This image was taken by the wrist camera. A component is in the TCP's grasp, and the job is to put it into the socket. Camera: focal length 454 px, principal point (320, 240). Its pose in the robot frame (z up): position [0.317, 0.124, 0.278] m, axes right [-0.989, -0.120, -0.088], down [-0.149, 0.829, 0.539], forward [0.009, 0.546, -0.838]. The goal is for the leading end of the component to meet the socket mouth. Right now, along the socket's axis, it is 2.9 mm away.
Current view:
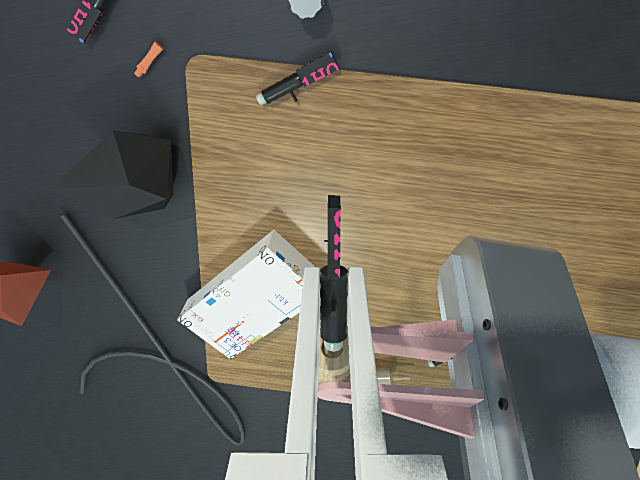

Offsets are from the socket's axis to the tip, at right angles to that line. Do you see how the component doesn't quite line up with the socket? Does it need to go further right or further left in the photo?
It needs to go further left.

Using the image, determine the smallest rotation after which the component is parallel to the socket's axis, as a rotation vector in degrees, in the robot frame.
[-29, -4, 0]

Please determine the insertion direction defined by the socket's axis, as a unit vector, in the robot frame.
[-0.13, 0.92, -0.38]

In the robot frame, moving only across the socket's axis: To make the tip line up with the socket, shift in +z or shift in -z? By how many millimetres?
-z, 0.3 mm

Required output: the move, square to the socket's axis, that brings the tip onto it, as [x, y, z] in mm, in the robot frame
[0.7, 0.0, -0.3]

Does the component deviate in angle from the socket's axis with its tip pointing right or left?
left

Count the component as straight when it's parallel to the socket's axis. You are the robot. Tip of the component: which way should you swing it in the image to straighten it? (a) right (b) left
a

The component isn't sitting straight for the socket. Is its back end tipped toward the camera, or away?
Away

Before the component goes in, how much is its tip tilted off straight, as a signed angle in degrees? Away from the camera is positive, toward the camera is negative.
-29°

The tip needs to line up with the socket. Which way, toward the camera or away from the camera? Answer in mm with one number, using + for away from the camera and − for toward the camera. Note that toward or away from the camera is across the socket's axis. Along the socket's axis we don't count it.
0.4
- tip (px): (333, 345)
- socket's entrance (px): (332, 347)
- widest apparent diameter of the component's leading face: 19 px
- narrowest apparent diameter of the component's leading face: 12 px
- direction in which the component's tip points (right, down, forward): [0.01, 0.90, 0.44]
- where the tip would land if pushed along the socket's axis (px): (333, 348)
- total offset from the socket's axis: 0.8 mm
